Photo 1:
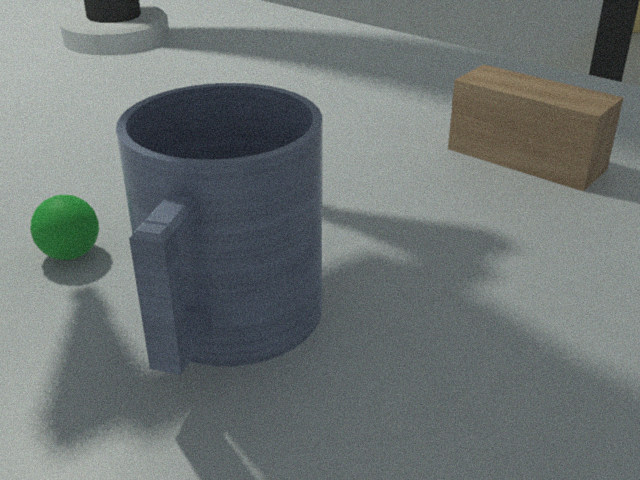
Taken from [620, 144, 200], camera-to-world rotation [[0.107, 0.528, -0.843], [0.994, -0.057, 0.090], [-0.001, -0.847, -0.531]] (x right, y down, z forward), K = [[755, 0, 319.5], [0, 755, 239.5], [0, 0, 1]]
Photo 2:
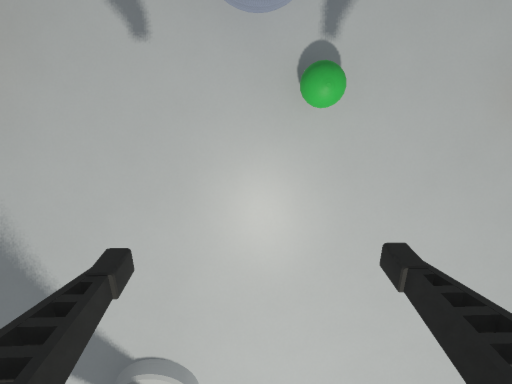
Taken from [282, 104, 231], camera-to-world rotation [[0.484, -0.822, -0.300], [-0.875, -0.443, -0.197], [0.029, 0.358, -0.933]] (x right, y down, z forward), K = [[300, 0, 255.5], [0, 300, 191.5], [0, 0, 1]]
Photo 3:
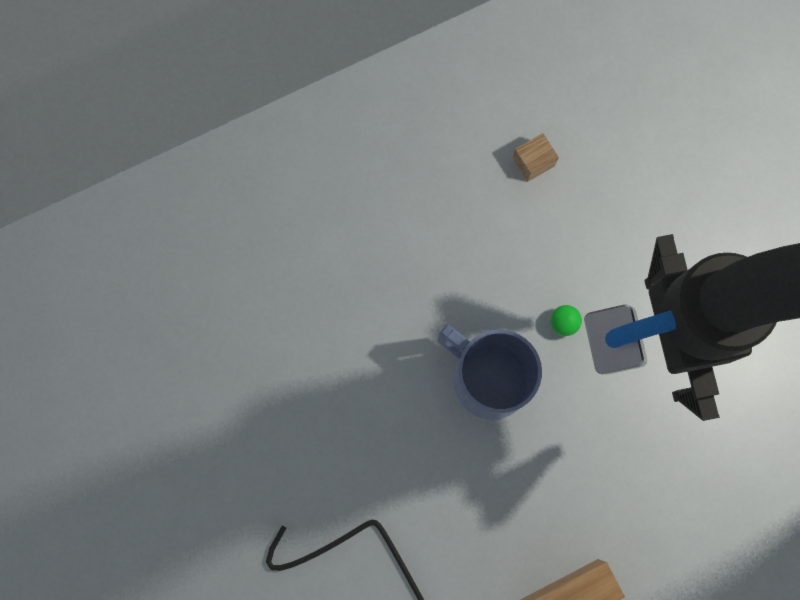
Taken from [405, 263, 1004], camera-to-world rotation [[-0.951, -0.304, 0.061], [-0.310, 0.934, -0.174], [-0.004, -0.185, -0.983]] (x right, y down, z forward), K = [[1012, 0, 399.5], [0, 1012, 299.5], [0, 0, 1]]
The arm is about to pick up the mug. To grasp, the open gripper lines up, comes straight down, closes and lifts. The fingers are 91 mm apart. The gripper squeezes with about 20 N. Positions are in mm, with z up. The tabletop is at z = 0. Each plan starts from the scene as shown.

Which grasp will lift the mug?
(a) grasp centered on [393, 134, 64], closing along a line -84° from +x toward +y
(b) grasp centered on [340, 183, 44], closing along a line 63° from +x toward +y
(a)

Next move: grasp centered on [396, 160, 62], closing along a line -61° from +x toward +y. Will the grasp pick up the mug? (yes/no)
no

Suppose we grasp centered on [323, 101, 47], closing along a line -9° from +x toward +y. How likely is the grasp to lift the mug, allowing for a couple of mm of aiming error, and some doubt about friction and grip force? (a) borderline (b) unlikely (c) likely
b
